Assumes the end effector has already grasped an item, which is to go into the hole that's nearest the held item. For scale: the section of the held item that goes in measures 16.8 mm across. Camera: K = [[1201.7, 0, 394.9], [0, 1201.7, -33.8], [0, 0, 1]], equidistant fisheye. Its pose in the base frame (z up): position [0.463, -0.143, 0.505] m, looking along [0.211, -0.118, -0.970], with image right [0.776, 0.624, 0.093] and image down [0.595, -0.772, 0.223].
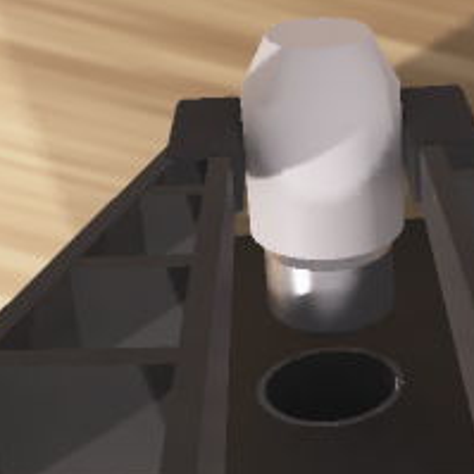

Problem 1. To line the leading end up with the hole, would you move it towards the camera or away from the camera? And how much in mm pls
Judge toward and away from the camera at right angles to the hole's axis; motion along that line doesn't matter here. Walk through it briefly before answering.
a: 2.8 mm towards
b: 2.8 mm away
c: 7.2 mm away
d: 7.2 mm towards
Leading end at x=332, y=316, hole at x=330, y=385
Gap along the axis ≈ 6.4 mm
Pushed straight in, it lands at x=336, y=356
Its miss has a component of 28.1 px away from the camera
Scale that way ≈ 3.92 px/mm
Offset = 28.1 / 3.92 = 7.2 mm
So: d
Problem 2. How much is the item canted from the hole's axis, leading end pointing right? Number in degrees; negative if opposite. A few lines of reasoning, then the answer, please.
Leading end at x=332, y=316
30 mm back along its center line: x=321, y=108
If it were straight, that would be at x=310, y=107
The difference has a component of 10.9 px right
At about 8.01 px/mm, that's 10.9 / 8.01 = 1.4 mm
Its tail end leans asin(1.4 / 30) = 3° that way, so its leading end points left
So: -3
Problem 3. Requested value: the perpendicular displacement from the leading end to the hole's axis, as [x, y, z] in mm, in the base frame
[-0.9, -0.8, 7.2]
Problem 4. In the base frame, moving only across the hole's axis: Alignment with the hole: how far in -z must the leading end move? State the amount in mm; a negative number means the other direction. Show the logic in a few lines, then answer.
Move right ≈ -1.3 mm, along [0.73, 0.68, -0.01]
Move away from the camera ≈ -7.2 mm, along [-0.01, -0.01, -1.00]
z: -1.3 × -0.01 + -7.2 × -1.0 = 7.2 mm
So: -7.2
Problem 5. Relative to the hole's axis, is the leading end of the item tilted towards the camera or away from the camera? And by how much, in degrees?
Away, 1 deg
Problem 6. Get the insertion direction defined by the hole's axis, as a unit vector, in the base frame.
[0.68, -0.73, 0.00]
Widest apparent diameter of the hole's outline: 131 px
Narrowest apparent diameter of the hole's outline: 70 px
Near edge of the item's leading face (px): x=335, y=338
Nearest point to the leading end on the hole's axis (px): x=325, y=344
